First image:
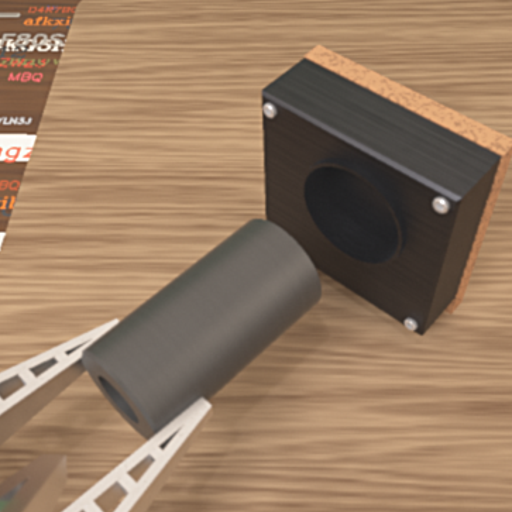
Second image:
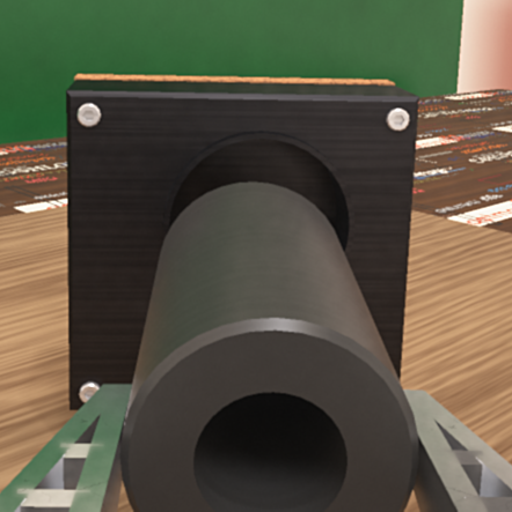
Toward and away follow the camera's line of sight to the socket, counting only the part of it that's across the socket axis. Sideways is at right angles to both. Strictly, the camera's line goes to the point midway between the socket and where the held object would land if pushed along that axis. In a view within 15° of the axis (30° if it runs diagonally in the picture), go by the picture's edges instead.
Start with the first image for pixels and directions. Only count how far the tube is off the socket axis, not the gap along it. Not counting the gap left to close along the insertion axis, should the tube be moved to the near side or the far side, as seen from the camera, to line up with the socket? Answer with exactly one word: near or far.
near
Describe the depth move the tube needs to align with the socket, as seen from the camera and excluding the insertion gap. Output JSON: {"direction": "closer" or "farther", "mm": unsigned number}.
{"direction": "closer", "mm": 2.7}
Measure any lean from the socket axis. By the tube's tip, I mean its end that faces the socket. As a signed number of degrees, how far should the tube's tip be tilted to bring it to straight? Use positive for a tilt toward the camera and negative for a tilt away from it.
-2°
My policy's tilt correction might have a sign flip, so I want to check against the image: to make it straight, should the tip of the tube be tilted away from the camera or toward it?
The tip should be tilted away from the camera.
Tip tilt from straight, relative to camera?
2° toward the camera.
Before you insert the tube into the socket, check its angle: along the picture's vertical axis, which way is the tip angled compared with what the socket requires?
Down
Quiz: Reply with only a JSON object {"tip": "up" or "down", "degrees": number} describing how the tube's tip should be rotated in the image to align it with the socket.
{"tip": "up", "degrees": 3}
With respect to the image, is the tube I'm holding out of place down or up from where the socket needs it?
up
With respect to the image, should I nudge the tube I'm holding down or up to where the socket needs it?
down
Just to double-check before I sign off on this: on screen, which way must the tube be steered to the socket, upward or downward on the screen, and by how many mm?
Downward, 4.5 mm
